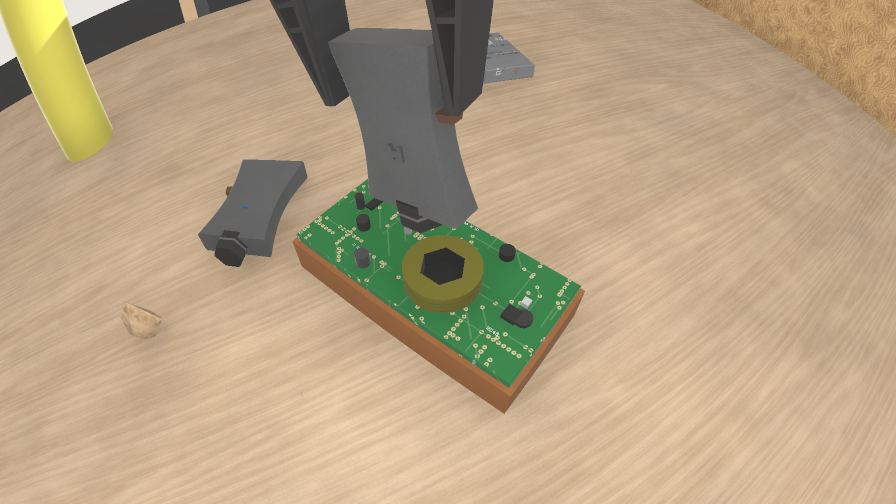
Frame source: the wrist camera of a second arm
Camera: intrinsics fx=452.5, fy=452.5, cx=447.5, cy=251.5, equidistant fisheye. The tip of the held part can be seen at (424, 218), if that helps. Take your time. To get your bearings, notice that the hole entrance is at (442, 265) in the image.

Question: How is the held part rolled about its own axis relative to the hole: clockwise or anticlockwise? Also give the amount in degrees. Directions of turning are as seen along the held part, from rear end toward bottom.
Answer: 1 degree anticlockwise
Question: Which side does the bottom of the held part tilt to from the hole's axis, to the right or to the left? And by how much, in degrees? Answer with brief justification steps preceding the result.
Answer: Bottom at (424, 218)
50 mm back along its center line: (396, 85)
If it were straight, that would be at (420, 93)
The difference has a component of 24.6 px to the left
At about 3.54 px/mm, that's 24.6 / 3.54 = 6.9 mm
Its rear end leans asin(6.9 / 50) = 8° that way, so its bottom points to the right
Final answer: 8 degrees right
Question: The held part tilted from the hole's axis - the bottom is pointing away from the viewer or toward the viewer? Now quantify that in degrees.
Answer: 8 degrees toward
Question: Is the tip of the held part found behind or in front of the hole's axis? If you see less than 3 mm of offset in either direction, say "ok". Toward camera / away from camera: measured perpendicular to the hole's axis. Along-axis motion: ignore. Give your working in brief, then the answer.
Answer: Bottom at (424, 218), hole at (442, 265)
Gap along the axis ≈ 18.6 mm
Pushed straight in, it lands at (426, 252)
Its miss has a component of 13.8 px away from the viewer
Scale that way ≈ 2.07 px/mm
Offset = 13.8 / 2.07 = 6.7 mm
Final answer: behind
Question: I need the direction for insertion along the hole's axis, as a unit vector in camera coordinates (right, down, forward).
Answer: [-0.01, 0.64, 0.77]
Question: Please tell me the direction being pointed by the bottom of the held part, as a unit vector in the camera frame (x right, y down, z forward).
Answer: [0.13, 0.72, 0.68]
